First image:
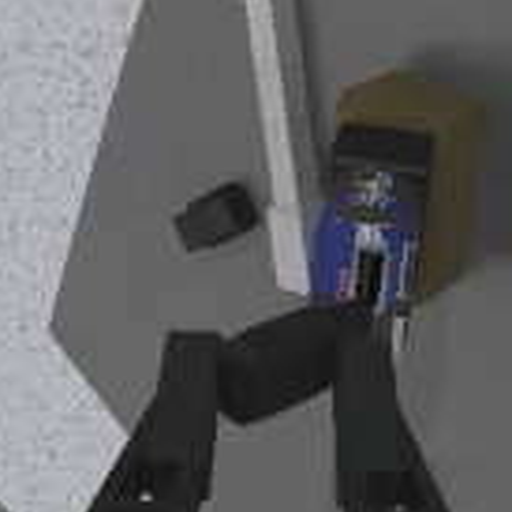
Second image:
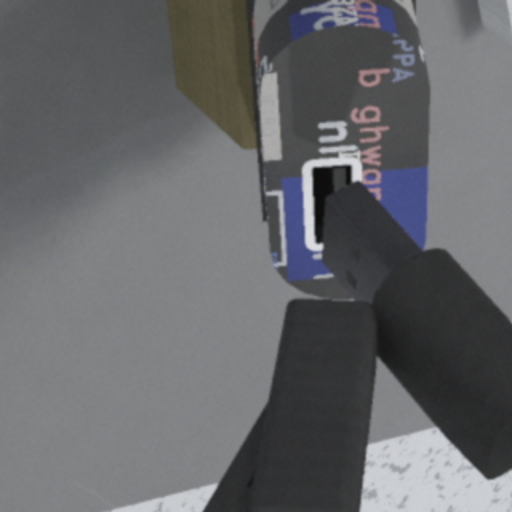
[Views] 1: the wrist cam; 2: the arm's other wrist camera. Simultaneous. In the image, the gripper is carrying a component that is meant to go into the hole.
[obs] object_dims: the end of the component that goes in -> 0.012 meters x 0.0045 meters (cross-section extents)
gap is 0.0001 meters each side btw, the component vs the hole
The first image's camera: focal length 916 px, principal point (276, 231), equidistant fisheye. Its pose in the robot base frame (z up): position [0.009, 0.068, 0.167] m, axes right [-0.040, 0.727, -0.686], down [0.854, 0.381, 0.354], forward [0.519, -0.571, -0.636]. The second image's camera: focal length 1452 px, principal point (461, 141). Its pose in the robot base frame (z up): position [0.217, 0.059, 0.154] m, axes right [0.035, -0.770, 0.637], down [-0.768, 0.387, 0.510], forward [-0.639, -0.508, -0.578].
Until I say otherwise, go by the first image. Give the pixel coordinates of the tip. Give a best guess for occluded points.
(359, 330)
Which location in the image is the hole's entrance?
(369, 279)
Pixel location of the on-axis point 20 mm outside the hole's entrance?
(352, 344)
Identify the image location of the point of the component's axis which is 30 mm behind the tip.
(244, 379)
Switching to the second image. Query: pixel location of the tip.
(338, 220)
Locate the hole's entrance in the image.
(333, 204)
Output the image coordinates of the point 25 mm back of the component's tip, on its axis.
(483, 385)
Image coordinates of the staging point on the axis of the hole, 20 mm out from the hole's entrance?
(350, 331)
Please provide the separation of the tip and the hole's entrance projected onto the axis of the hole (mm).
8.6 mm
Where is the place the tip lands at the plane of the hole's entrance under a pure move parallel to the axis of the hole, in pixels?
(331, 169)
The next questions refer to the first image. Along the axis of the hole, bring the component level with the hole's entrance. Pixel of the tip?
(366, 303)
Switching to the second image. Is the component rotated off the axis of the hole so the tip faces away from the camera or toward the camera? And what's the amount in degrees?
toward, 15°
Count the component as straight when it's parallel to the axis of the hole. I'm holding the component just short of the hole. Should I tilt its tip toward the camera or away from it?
Away from the camera.
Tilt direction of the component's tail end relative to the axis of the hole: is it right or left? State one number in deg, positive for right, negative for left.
29
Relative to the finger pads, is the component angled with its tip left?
yes
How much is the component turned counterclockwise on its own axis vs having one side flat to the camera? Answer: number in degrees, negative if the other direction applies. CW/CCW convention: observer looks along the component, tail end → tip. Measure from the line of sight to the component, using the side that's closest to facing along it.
-25
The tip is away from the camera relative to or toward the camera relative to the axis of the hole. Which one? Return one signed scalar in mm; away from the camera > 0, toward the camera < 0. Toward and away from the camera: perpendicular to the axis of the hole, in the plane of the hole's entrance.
-5.5
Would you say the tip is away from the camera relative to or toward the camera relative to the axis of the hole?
toward
